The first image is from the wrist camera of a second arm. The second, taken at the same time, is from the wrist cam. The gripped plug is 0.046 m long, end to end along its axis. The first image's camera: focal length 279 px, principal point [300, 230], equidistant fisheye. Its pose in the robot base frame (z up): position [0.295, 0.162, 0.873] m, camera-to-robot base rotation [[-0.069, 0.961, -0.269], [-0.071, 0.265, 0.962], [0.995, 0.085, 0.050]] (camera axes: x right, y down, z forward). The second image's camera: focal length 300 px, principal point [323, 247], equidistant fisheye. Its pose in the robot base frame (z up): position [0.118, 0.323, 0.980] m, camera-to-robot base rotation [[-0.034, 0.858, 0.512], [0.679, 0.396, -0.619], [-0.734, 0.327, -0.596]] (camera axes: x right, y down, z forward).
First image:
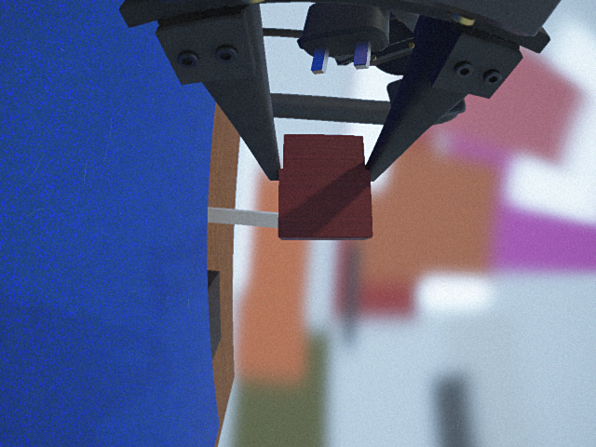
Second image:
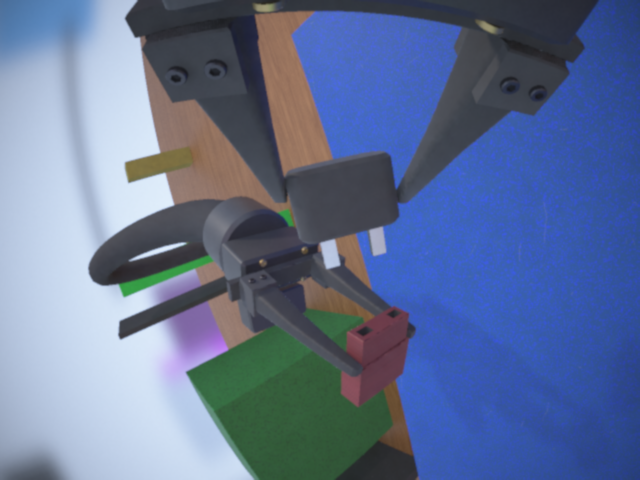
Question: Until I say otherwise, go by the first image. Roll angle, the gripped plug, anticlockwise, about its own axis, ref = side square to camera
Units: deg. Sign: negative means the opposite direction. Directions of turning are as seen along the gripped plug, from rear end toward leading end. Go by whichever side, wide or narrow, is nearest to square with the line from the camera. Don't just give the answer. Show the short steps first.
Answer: Across its leading end, its midline runs from [312, 73] to [367, 66]
Square to the camera, that would run from [308, 65] to [368, 75]
So it's rolled about 28° clockwise
Answer: -28

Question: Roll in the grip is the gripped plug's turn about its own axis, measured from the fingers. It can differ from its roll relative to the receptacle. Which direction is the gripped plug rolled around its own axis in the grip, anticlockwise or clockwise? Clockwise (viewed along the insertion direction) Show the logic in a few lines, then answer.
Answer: Across its leading end, its midline runs from [312, 73] to [367, 66]
Square in the fingers, that would run from [314, 75] to [365, 64]
So it's rolled about 9° anticlockwise
Answer: anticlockwise

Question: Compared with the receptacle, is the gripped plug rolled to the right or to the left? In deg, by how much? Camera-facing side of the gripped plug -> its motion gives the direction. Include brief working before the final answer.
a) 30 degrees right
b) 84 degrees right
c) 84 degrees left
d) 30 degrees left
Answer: Across its leading end, its midline runs from [312, 73] to [367, 66]
Matched to the receptacle, that would run from [308, 64] to [368, 75]
So it's rolled about 30° to the left
Answer: d

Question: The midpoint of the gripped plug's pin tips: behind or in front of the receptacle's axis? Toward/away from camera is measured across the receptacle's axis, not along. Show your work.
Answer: The first image: leading end at [338, 69], receptacle at [322, 138]
The second image: leading end at [356, 259], receptacle at [380, 322]
Let g be the gap along the axis, d the offset away from the first image's camera, and s the offset to the right in the first image
s ≈ 8.9 mm
In the first image it looks 33.6 mm out along the axis: 0.91 g - 0.42 d + 0.02 s = 33.6
In the second image it looks -13.2 mm across the axis (right is positive): 0.7 d - 0.71 s = -13.2
Solving: g = 32.2 mm, d = -9.8 mm
Answer: in front

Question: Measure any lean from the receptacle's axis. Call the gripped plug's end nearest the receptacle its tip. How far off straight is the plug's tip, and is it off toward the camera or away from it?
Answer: 4°, away from the camera

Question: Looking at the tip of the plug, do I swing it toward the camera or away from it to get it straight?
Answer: Toward

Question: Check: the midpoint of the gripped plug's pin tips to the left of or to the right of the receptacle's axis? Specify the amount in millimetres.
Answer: right, 8.9 mm

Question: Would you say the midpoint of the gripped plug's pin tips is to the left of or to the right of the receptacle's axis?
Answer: right

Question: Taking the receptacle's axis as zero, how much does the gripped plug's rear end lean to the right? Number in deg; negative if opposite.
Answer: 10
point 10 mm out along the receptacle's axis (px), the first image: [322, 119]
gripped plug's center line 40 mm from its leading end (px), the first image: [347, 13]
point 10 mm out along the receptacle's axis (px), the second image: [381, 305]
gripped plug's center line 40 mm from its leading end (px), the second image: [339, 173]
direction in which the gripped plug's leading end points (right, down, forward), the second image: [0.21, 0.90, 0.38]
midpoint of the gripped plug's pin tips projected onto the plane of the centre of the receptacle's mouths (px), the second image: [354, 319]
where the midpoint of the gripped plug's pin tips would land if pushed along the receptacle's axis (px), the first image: [343, 128]

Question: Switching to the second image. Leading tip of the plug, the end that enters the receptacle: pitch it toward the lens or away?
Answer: Toward the lens

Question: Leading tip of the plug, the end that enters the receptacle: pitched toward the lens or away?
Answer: Away
